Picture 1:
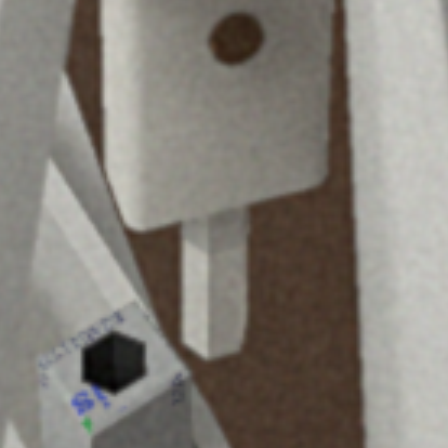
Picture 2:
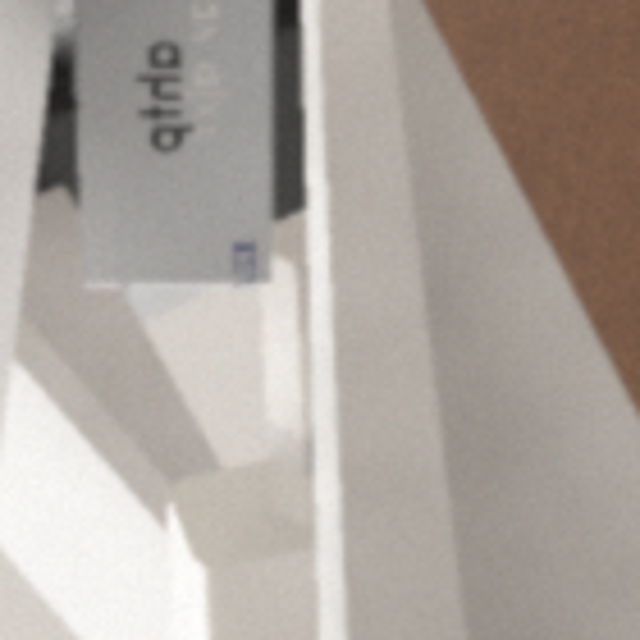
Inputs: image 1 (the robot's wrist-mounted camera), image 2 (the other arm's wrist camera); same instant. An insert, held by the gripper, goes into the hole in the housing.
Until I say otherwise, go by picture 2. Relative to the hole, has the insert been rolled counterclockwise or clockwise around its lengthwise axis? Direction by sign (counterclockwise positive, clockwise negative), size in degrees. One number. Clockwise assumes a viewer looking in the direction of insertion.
-16
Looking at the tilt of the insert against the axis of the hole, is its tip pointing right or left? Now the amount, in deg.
left, 2°
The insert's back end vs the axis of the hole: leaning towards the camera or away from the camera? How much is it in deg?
towards, 3°
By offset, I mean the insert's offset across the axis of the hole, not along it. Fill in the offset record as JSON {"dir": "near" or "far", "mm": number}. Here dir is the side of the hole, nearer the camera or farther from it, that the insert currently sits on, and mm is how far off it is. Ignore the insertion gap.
{"dir": "far", "mm": 5}
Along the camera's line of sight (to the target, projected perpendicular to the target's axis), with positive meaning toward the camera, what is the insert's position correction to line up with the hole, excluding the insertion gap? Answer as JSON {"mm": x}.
{"mm": 5}
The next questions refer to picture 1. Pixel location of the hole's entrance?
[113, 361]
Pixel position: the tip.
[214, 333]
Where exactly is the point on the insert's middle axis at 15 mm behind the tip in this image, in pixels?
[215, 179]
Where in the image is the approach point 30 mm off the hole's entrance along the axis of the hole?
[101, 62]
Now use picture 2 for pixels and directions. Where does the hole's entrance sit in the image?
[180, 239]
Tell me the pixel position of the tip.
[306, 238]
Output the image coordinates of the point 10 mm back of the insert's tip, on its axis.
[313, 403]
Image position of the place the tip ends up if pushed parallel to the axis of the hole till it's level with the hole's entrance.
[306, 186]
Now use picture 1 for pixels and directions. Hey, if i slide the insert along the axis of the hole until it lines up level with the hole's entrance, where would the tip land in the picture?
[214, 362]
